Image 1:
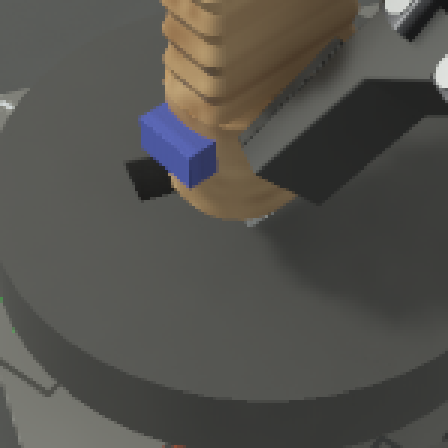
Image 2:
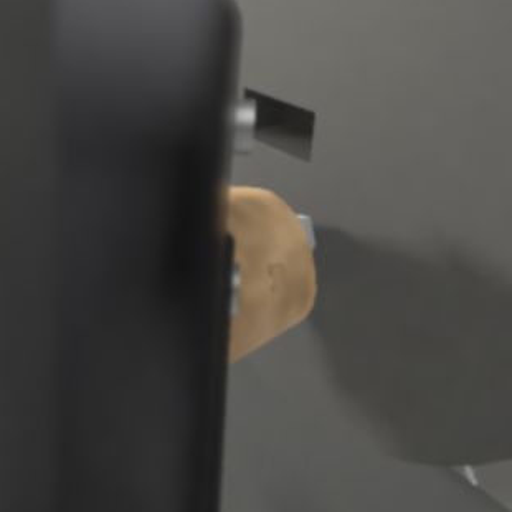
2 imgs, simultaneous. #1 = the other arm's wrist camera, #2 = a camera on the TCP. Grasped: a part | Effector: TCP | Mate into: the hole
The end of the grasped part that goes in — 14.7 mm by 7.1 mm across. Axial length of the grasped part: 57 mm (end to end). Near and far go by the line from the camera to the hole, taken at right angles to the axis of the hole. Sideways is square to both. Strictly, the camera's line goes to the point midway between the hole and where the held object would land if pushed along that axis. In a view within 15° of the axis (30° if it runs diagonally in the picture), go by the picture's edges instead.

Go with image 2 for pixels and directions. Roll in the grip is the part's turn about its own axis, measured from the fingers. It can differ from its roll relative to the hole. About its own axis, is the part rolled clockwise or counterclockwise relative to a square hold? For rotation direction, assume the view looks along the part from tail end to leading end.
counterclockwise

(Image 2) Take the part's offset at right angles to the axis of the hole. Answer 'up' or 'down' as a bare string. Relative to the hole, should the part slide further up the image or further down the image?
up

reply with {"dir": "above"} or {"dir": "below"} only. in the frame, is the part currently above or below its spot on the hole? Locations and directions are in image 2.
{"dir": "below"}

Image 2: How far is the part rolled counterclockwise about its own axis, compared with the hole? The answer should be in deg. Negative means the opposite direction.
21

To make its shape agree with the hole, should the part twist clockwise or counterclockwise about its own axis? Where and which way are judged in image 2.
clockwise

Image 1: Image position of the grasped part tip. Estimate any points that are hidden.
(262, 204)

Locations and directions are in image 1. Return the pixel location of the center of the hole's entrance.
(180, 169)

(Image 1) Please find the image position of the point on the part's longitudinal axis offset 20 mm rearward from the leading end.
(262, 116)

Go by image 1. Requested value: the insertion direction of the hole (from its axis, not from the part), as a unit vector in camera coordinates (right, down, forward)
[0.03, 0.74, 0.68]

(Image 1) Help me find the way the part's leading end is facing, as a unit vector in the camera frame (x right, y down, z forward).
[0.05, 0.72, 0.69]

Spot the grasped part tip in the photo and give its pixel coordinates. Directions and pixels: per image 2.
(291, 228)

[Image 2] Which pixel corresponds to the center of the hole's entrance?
(275, 124)

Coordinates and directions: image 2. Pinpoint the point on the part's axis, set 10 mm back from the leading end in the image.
(249, 247)

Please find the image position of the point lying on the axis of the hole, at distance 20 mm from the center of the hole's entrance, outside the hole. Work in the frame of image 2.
(188, 147)

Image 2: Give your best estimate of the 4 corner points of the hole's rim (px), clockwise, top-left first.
(244, 88), (314, 113), (308, 164), (240, 134)

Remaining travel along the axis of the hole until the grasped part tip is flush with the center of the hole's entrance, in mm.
3.5 mm

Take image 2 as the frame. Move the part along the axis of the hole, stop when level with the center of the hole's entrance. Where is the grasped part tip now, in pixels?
(304, 222)

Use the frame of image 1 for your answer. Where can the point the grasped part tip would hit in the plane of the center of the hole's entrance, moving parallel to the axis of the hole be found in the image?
(261, 219)

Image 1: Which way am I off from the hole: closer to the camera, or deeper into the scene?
Closer to the camera.

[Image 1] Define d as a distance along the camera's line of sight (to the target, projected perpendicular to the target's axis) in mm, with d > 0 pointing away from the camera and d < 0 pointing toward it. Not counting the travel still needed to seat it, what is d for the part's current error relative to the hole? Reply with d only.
-11.3
